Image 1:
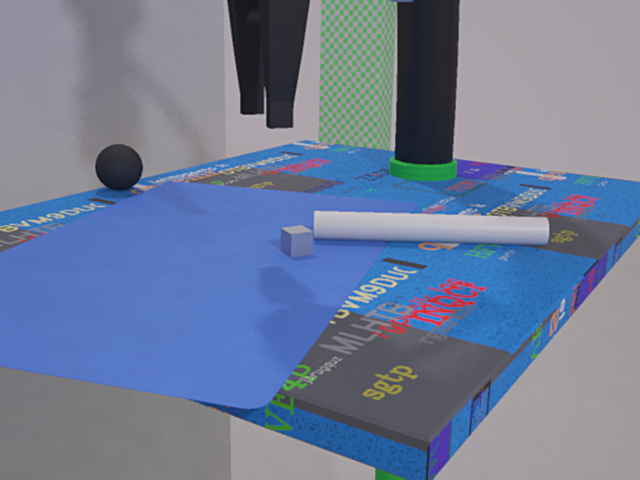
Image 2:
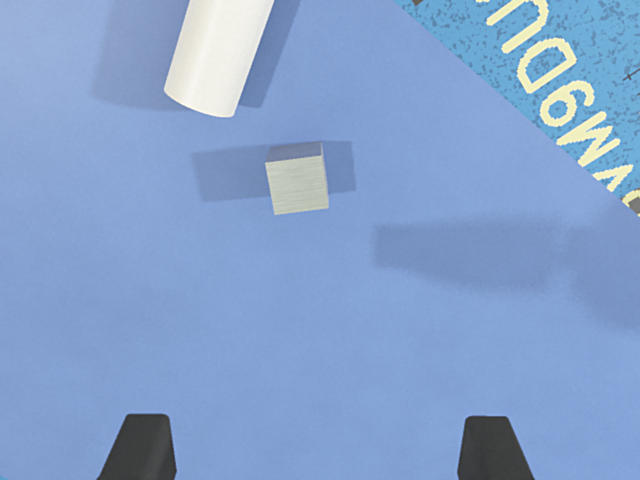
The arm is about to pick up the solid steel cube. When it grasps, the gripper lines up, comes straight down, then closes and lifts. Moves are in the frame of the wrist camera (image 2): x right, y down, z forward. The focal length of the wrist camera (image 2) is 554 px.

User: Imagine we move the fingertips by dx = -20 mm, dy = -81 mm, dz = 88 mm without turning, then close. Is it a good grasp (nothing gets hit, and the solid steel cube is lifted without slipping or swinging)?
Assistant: Yes.

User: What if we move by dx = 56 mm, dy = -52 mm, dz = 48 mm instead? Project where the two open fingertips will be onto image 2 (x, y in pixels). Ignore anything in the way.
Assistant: (380, 234) and (591, 235)

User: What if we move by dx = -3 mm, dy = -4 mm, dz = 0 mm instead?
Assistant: (162, 427) and (448, 429)

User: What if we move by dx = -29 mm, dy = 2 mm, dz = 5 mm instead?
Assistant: (65, 443) and (342, 445)

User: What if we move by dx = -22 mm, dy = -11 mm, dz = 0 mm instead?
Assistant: (82, 400) and (369, 402)
